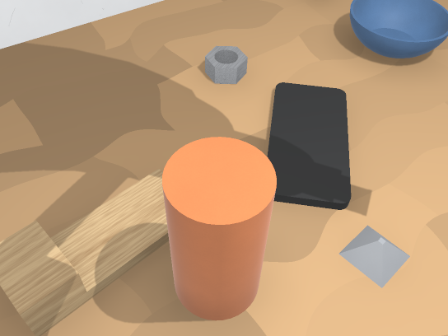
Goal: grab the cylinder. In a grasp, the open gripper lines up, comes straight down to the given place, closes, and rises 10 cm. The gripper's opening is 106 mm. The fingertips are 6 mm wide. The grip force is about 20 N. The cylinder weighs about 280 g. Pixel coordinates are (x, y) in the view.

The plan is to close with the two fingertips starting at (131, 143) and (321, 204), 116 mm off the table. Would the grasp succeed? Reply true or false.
false
